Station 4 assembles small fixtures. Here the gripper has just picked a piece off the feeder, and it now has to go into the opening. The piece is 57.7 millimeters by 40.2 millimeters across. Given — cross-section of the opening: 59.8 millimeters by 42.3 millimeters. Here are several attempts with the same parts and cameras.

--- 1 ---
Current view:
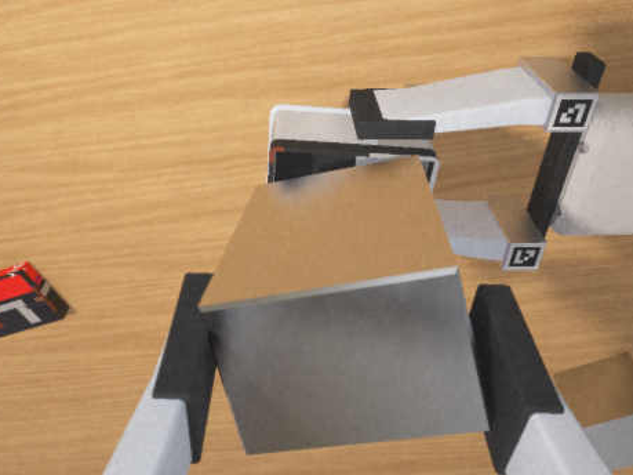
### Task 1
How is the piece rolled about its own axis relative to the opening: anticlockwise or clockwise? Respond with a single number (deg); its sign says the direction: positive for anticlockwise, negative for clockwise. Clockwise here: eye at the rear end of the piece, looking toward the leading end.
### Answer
19
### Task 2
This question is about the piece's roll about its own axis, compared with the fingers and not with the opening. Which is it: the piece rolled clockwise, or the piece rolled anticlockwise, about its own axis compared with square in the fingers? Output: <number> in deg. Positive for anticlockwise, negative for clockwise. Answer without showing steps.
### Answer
17
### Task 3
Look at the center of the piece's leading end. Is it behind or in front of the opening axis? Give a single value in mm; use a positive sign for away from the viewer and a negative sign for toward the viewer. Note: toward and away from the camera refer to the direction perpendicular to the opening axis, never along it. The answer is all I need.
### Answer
-5

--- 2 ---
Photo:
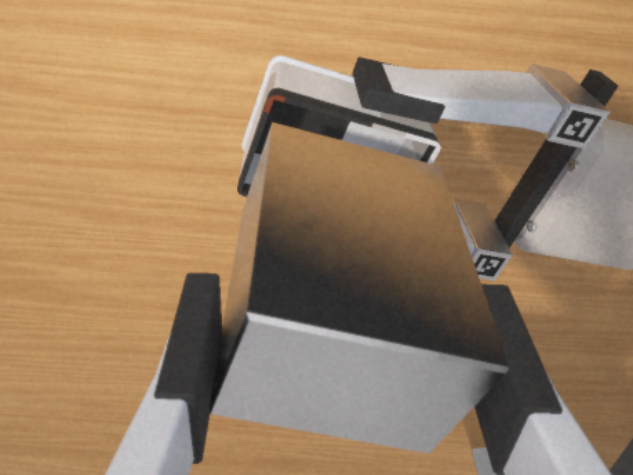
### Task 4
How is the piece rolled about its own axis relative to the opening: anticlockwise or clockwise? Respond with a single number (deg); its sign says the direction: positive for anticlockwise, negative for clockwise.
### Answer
1
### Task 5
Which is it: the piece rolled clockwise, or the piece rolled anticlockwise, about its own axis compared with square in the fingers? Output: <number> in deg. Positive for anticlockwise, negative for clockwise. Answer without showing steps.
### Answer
-15
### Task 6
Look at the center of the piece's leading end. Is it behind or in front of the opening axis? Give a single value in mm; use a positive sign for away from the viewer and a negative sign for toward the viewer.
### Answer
0

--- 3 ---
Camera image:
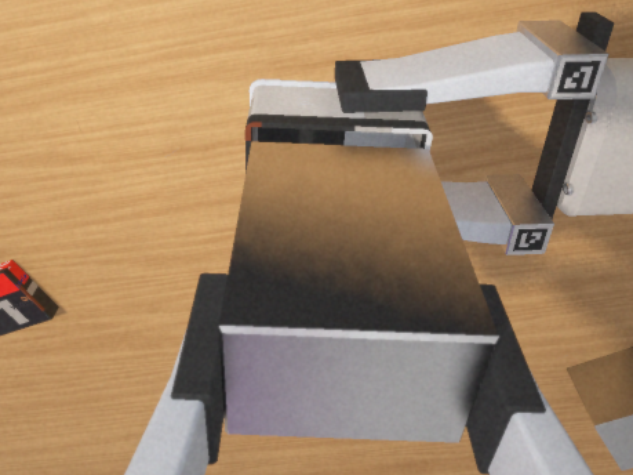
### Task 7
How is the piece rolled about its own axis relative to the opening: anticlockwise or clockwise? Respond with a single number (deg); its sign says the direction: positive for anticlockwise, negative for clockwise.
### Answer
0
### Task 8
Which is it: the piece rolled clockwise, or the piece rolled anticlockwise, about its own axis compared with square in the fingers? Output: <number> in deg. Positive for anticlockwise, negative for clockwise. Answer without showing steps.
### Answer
0
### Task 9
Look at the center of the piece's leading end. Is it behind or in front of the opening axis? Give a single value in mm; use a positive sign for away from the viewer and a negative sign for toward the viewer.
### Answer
0

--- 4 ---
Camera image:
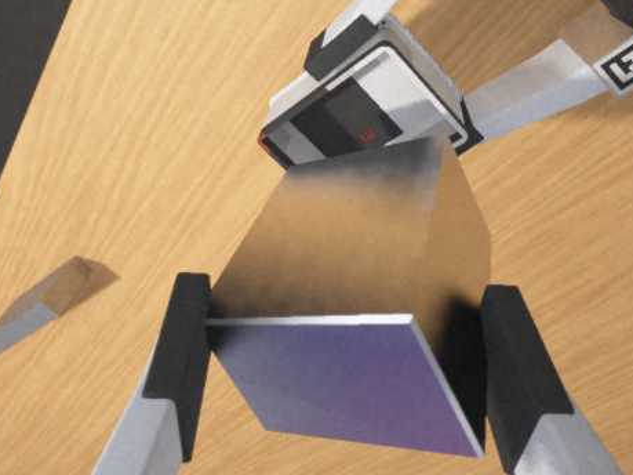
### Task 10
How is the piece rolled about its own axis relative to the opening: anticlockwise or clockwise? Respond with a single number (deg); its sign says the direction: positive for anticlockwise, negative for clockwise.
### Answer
-16
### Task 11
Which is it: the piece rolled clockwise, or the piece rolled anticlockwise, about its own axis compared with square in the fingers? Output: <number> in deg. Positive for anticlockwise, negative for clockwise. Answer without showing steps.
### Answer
30
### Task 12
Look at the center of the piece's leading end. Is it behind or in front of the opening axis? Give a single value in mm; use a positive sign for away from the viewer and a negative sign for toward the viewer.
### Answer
12
